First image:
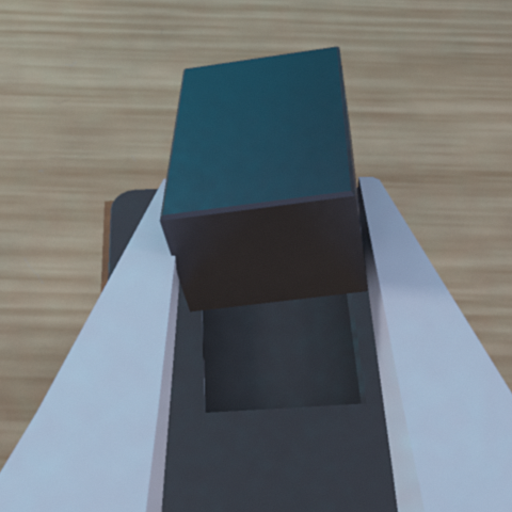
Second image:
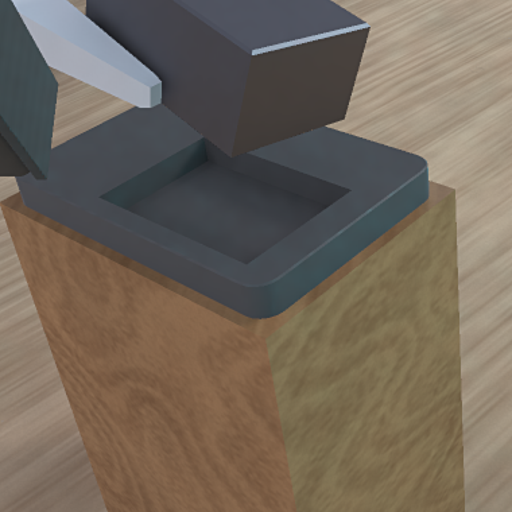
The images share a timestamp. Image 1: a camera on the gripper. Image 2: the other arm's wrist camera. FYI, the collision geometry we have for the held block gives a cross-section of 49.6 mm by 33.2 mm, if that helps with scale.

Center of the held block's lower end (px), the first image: (278, 217)
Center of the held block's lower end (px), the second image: (213, 82)
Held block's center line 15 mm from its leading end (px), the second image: (224, 20)
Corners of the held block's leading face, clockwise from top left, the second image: (87, 44), (199, 22), (339, 121), (230, 157)
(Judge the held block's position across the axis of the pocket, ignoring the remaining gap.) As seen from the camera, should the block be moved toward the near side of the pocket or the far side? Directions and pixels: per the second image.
far
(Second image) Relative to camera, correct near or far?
Far
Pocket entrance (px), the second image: (222, 193)
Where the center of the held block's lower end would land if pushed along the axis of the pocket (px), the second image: (234, 197)
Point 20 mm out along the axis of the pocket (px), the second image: (208, 118)
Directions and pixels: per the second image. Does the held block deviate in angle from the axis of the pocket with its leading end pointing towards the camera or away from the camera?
Away
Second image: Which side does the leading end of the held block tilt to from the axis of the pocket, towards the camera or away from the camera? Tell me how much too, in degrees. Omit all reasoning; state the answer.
Away, 7 degrees
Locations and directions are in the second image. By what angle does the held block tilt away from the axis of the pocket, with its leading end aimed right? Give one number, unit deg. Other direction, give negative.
-18
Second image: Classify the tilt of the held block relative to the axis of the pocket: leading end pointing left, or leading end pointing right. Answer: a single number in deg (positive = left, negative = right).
+18
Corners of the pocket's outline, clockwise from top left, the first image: (198, 215), (340, 209), (366, 403), (204, 412)
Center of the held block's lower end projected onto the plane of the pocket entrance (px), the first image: (275, 289)
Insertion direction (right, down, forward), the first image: [-0.03, 0.54, 0.84]
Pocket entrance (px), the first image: (277, 303)
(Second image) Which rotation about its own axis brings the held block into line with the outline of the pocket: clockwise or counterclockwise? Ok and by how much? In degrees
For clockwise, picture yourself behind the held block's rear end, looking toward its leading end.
Counterclockwise, 3 degrees
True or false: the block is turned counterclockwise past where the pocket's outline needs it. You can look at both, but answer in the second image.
False
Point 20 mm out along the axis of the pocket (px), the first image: (279, 258)
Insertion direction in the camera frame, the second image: [0.10, 0.83, 0.55]
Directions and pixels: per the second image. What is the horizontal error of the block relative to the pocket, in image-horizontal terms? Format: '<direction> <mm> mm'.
right 3 mm
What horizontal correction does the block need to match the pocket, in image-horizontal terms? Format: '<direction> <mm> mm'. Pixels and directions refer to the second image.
left 3 mm
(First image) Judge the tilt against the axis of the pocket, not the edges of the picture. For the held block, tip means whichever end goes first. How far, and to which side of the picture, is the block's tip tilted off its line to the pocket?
12° to the right
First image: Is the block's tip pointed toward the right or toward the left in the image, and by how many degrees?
Toward the right, 12°
